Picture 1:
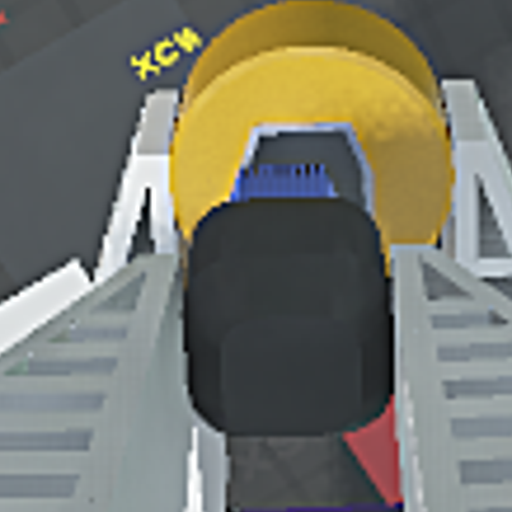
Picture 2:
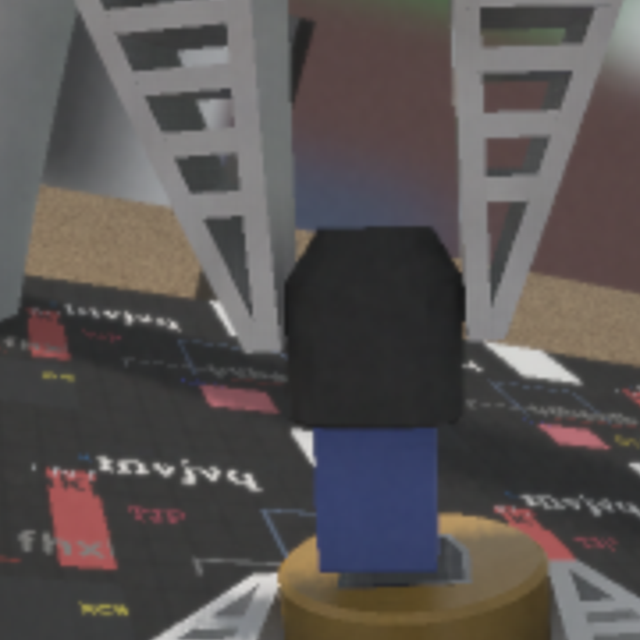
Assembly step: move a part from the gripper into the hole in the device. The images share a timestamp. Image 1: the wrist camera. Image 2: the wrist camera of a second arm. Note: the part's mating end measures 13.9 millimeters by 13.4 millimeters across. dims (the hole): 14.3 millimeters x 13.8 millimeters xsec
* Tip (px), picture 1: (283, 221)
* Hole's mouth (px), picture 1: (305, 188)
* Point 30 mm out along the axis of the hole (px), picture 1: (303, 319)
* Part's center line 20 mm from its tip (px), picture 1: (287, 293)
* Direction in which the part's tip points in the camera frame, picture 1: [-0.08, -0.21, 0.97]
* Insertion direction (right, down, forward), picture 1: [-0.04, -0.29, 0.96]
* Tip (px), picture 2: (382, 554)
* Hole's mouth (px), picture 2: (406, 559)
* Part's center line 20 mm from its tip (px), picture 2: (378, 389)
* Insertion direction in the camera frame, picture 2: [0.04, 0.97, 0.23]
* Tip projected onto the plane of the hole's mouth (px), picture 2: (383, 570)
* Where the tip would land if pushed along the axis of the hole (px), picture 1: (283, 213)

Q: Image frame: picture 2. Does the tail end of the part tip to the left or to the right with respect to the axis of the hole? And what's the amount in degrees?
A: 3 degrees right

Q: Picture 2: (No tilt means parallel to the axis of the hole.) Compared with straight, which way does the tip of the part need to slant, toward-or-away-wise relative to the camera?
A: Away from the camera

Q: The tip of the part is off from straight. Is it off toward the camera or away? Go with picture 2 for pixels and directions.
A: toward

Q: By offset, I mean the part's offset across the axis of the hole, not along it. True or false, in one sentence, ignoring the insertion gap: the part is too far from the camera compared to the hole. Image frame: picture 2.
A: False, it is not too far from the camera.

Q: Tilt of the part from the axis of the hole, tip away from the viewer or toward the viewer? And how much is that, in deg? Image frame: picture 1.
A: 5 degrees away

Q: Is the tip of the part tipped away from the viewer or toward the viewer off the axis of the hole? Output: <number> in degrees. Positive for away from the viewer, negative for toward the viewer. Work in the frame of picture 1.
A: 5
